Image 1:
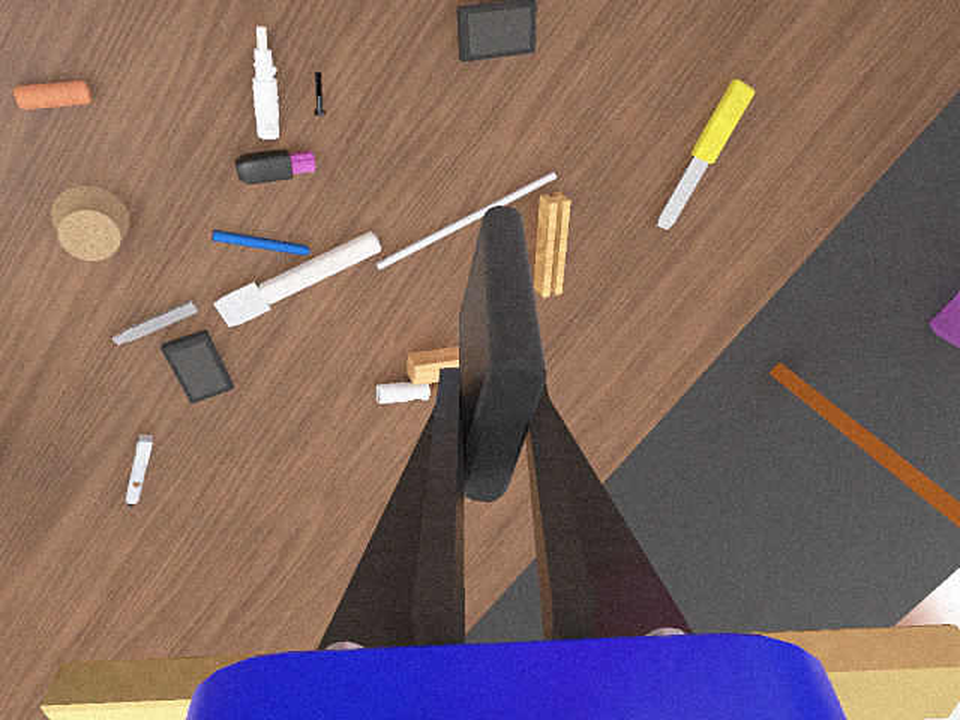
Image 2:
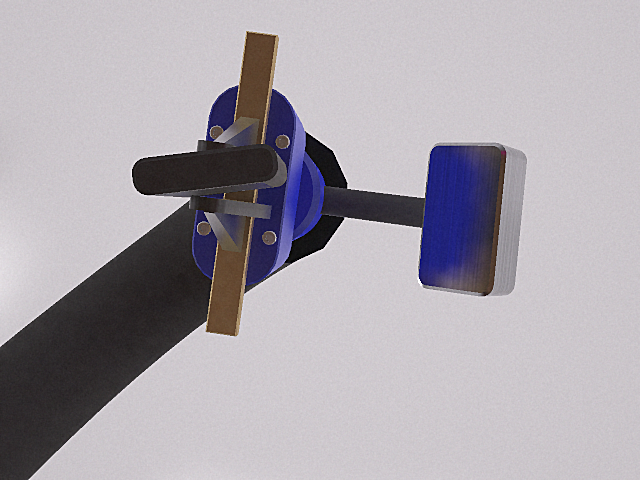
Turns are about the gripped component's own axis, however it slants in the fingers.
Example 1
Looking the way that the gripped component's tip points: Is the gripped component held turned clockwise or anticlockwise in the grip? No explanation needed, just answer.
clockwise

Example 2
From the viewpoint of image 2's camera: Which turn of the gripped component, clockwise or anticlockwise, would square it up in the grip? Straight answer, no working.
clockwise

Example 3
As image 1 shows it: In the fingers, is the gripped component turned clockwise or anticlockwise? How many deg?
clockwise, 15°

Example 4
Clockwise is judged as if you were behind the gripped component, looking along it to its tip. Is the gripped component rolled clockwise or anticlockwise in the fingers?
clockwise
